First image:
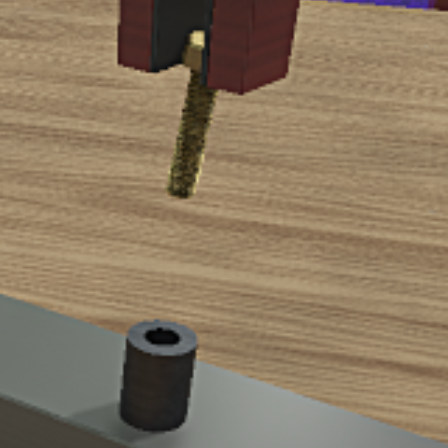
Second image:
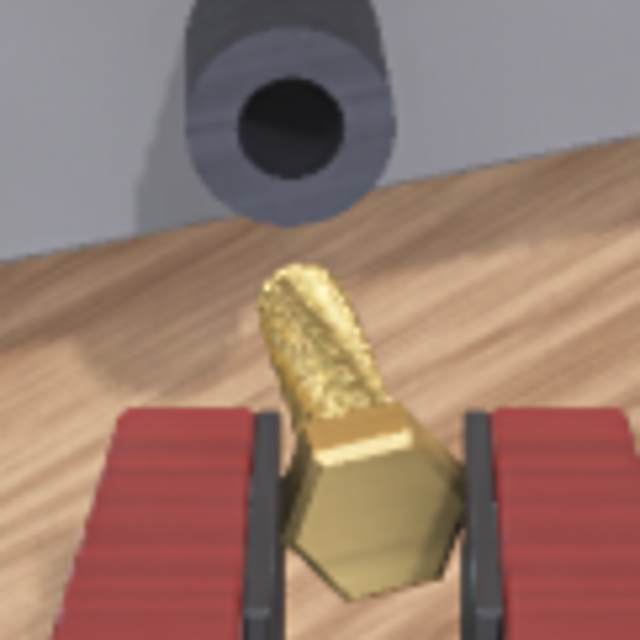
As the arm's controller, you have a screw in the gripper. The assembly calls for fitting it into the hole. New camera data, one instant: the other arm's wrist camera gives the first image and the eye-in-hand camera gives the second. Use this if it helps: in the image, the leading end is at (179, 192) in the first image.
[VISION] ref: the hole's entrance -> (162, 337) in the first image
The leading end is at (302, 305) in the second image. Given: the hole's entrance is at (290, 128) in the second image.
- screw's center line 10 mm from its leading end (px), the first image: (192, 136)
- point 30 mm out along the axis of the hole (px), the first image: (182, 178)
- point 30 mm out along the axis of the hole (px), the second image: (309, 325)
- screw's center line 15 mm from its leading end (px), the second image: (345, 424)
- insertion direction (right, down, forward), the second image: [-0.05, -0.36, 0.93]
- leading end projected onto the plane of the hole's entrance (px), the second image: (286, 127)
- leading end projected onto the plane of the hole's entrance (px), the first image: (161, 336)
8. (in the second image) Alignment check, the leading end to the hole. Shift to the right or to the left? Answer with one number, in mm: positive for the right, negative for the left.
0.2
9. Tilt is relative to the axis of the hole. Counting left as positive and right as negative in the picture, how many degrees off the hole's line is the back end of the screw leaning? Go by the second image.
-6°
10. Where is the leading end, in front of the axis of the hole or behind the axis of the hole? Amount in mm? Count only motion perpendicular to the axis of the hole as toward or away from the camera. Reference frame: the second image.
0.1 mm in front
